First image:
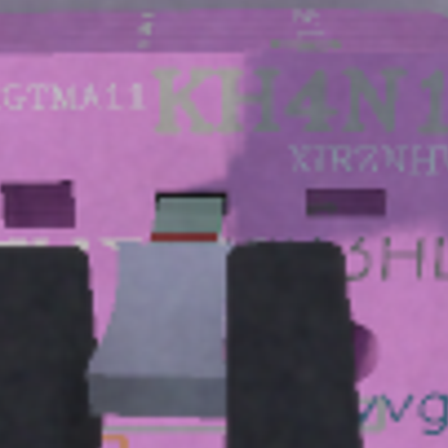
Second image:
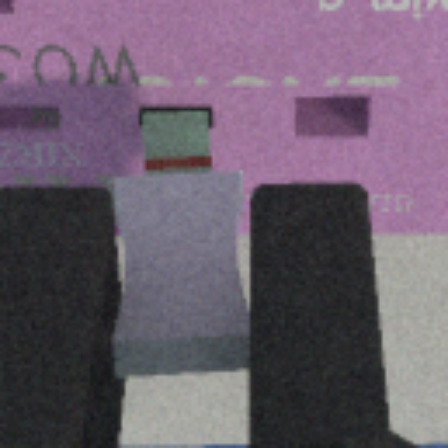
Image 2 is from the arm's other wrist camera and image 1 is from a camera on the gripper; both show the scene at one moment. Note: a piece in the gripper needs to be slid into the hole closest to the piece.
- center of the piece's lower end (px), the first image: (191, 205)
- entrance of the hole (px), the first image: (191, 203)
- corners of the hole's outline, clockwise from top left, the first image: (156, 192), (226, 191), (226, 214), (157, 215)
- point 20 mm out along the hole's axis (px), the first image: (185, 300)
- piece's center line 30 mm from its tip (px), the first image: (159, 378)
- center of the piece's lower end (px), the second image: (175, 119)
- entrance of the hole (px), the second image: (176, 117)
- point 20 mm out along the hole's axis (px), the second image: (167, 261)
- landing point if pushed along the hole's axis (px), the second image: (176, 117)
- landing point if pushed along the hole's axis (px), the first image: (191, 204)
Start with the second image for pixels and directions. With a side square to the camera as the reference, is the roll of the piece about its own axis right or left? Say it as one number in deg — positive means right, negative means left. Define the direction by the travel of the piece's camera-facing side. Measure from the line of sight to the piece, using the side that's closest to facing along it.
-1
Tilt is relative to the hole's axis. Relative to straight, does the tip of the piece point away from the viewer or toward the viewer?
away
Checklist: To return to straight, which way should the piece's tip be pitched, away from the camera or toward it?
The tip should be pitched 3° toward the camera.
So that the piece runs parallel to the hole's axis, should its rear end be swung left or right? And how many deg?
left, 3 degrees
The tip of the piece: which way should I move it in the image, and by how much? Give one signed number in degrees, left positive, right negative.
-3°
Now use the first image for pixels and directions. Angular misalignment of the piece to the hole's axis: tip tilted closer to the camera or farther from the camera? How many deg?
closer, 3 degrees
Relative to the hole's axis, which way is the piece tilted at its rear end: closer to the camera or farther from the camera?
farther
